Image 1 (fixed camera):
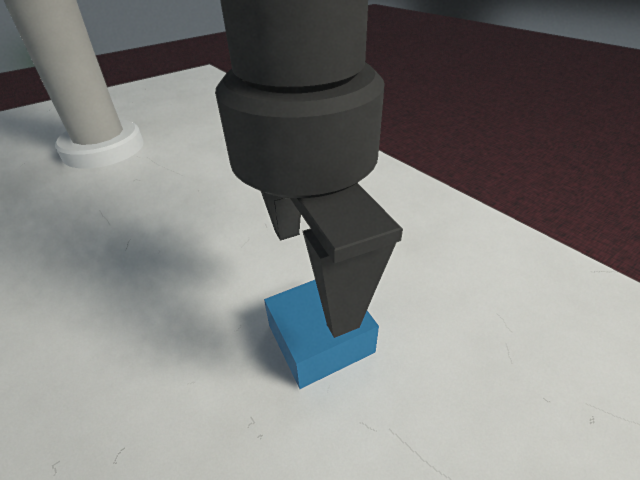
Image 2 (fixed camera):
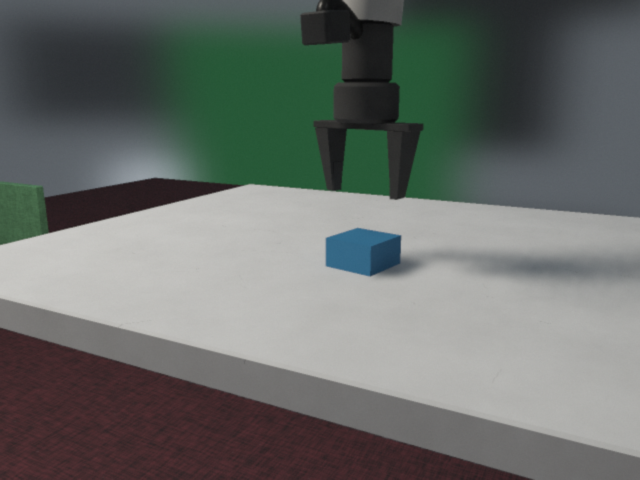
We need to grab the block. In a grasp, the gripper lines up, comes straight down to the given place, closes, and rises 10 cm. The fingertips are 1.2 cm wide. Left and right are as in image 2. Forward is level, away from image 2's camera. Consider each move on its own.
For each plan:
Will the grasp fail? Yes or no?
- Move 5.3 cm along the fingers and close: No
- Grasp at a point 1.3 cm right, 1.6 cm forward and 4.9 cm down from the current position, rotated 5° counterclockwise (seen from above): No
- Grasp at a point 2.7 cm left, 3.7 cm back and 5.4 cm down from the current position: Yes
